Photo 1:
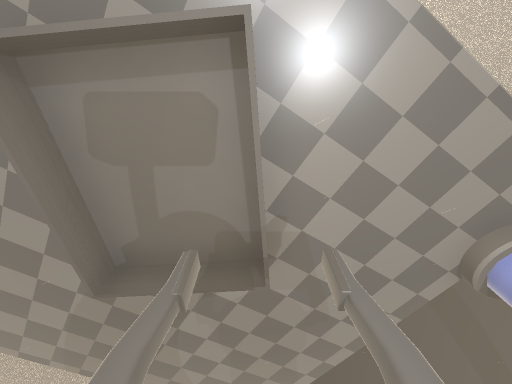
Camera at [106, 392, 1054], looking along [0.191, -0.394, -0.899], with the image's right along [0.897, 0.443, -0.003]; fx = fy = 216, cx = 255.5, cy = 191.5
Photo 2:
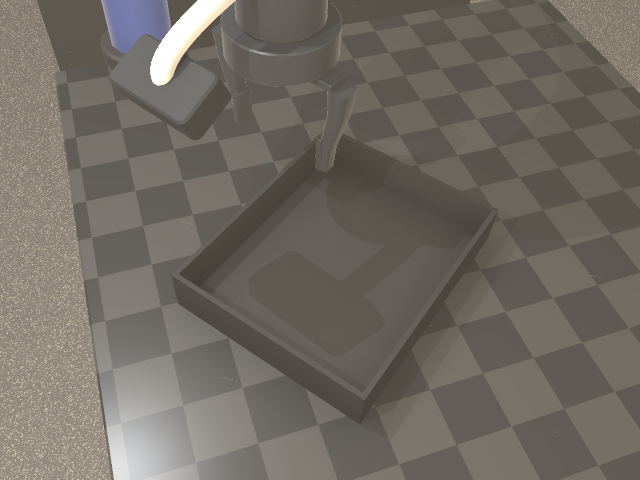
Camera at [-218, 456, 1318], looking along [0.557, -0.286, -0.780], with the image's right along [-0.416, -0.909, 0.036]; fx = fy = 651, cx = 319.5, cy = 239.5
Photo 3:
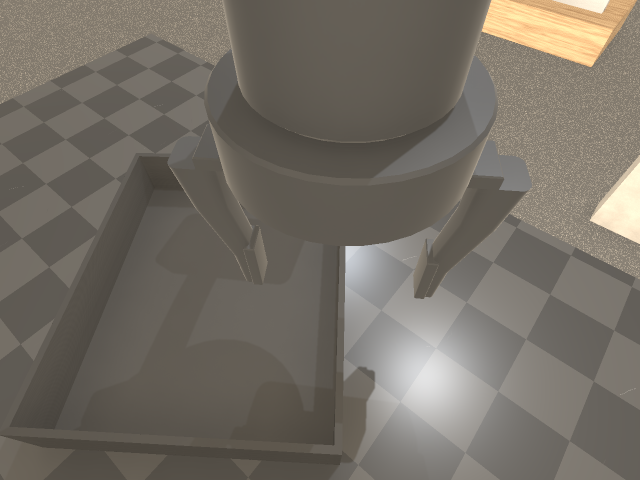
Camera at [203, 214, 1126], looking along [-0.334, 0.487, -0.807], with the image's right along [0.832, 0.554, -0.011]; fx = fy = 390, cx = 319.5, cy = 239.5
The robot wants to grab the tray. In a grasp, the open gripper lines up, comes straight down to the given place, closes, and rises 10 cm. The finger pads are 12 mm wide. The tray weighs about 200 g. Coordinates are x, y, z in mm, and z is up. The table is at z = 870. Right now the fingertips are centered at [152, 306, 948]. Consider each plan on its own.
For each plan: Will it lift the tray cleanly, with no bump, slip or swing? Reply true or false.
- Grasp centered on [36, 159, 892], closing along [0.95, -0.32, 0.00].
false
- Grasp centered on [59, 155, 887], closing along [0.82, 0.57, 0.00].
false
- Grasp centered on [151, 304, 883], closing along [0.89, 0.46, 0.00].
true
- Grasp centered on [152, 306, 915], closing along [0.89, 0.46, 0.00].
false
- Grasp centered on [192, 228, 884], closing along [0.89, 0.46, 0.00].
false
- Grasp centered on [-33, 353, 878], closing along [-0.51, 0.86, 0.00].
true
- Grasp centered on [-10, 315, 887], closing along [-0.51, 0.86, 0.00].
false
